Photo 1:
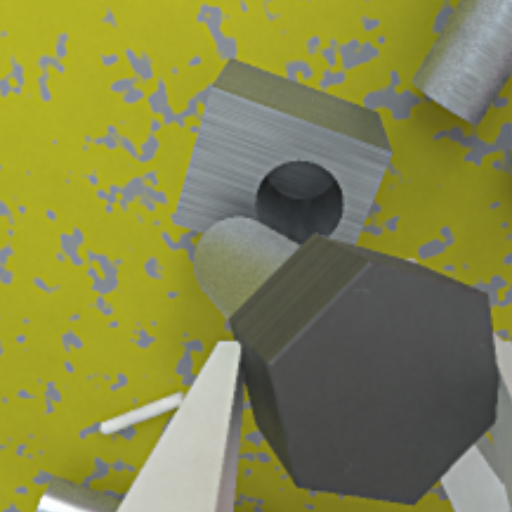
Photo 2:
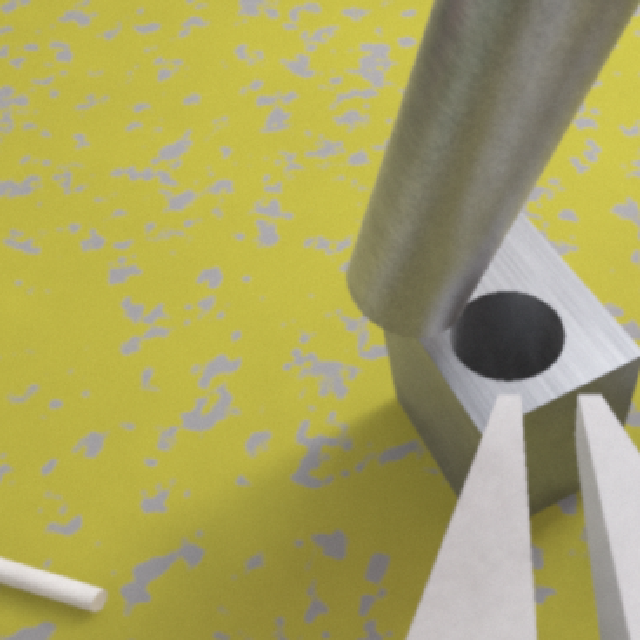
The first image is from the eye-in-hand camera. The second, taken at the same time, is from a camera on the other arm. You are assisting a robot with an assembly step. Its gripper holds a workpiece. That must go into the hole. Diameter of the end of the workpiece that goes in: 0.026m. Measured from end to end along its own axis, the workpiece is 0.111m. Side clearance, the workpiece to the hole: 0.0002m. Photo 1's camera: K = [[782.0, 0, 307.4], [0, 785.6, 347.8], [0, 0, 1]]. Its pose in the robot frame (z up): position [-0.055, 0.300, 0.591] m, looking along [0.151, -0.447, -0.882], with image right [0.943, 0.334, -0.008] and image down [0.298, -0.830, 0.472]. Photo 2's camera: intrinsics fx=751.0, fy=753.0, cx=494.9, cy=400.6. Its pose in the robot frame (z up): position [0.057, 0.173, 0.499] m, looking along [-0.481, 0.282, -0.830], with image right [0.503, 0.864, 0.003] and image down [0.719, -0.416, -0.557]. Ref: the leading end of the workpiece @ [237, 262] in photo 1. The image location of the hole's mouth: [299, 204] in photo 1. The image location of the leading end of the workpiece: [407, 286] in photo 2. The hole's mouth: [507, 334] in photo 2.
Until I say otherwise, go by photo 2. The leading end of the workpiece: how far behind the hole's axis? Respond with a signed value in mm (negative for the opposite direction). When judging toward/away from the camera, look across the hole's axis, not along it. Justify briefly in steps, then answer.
Photo 2: leading end at [407, 286], hole at [507, 334]
Photo 1: leading end at [237, 262], hole at [299, 204]
Let g be the gap along the axis, d the offset away from photo 2's camera, and s the offset to the right in photo 2
s ≈ -21.6 mm
In photo 2 it looks 9.7 mm out along the axis: 0.63 g + 0.77 d + 0.08 s = 9.7
In photo 1 it looks 17.4 mm out along the axis: 0.31 g - 0.64 d - 0.7 s = 17.4
Solving: g = 14.1 mm, d = 3.3 mm
=> 3.3
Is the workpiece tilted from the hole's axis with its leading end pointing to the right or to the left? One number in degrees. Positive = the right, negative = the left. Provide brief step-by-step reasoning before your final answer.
Leading end at [407, 286]
50 mm back along its center line: [488, 102]
If it were straight, that would be at [377, 69]
The difference has a component of 109.8 px to the right
At about 6.3 px/mm, that's 109.8 / 6.3 = 17.4 mm
Its rear end leans asin(17.4 / 50) = 20° that way, so its leading end points to the left
=> -20
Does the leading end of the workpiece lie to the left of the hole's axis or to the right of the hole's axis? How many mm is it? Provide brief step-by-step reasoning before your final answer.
Leading end at [407, 286], hole at [507, 334]
Gap along the axis ≈ 14.0 mm
Pushed straight in, it lands at [412, 328]
Its miss has a component of 94.5 px to the left
Scale that way ≈ 4.38 px/mm
Offset = 94.5 / 4.38 = 21.6 mm
=> 21.6 mm left
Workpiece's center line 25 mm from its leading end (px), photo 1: [259, 280]
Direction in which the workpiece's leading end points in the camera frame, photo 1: [-0.31, -0.29, 0.91]
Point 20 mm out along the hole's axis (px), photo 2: [509, 272]
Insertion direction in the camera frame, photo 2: [0.00, 0.56, 0.83]
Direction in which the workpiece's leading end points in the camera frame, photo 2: [-0.36, 0.46, 0.81]
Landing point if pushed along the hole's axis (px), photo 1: [241, 245]
